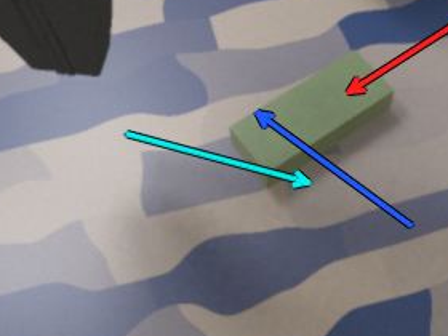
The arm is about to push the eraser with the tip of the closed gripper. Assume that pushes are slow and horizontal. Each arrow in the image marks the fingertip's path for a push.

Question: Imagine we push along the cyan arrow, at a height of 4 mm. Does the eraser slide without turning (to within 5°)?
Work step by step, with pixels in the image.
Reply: The push goes from (127, 134) to (307, 182).
In the image, it goes mostly right.
The center of mass is at (312, 117).
The push's line passes below the center of mass.
Pushing right, below the center of mass, turns it counterclockwise.
Answer: No
